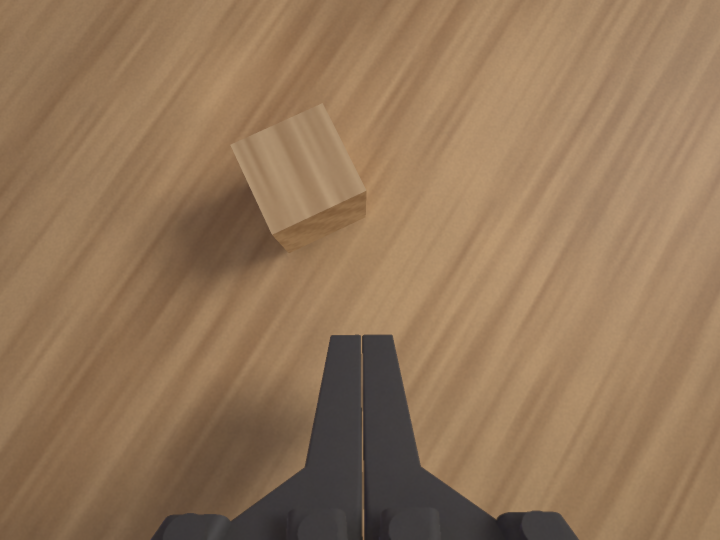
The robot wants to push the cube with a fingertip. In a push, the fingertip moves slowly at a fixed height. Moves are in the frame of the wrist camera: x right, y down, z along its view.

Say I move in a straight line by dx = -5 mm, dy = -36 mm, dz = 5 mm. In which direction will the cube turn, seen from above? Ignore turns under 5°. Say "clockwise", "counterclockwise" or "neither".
counterclockwise
